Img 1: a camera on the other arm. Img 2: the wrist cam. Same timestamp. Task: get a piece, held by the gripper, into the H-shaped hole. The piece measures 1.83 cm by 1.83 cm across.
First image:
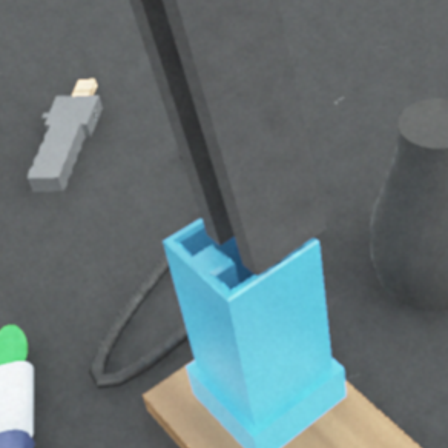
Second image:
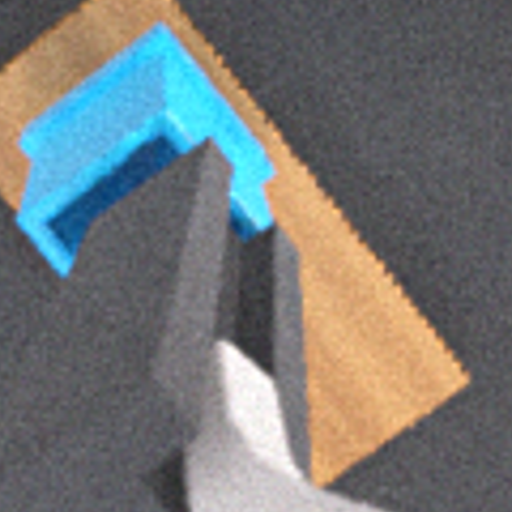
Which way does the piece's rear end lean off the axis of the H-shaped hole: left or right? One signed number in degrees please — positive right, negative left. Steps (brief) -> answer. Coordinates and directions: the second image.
Tip at [195, 235]
50 mm back along its center line: [170, 358]
If it were straight, that would be at [214, 377]
The difference has a component of 43.2 px left
At about 10.66 px/mm, that's 43.2 / 10.66 = 4.1 mm
Its rear end leans asin(4.1 / 50) = 5° that way, so its tip points right
Final answer: -5

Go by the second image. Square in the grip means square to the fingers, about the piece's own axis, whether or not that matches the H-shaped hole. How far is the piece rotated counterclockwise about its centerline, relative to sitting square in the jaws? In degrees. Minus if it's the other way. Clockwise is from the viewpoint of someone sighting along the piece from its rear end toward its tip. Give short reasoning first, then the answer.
Across its tip, its midline runs from [150, 177] to [240, 293]
Square in the fingers, that would run from [140, 186] to [250, 284]
So it's rolled about 11° clockwise
Final answer: -11

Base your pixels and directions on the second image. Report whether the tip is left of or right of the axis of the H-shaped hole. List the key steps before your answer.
Tip at [195, 235], H-shaped hole at [149, 237]
Gap along the axis ≈ 1.3 mm
Pushed straight in, it lands at [195, 233]
Its miss has a component of 45.9 px right
Scale that way ≈ 8.04 px/mm
Offset = 45.9 / 8.04 = 5.7 mm
Final answer: Right

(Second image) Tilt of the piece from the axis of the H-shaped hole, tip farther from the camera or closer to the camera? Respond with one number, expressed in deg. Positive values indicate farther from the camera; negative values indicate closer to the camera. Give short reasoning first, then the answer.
If it were straight, the piece would be seen about 16° from end-on
It's seen about 14° from end-on
Its rear end leans 16 - 14 = 2° closer to the camera, so its tip points farther from the camera
Final answer: 2
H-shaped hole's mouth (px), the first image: [240, 240]
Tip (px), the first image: [266, 231]
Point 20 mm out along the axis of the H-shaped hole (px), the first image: [226, 168]
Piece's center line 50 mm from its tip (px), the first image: [209, 23]
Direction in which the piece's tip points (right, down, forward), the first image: [0.12, 0.75, 0.65]
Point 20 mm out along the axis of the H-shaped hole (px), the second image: [151, 284]
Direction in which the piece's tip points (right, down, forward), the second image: [0.11, -0.19, 0.97]
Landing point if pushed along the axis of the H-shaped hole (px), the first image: [267, 236]
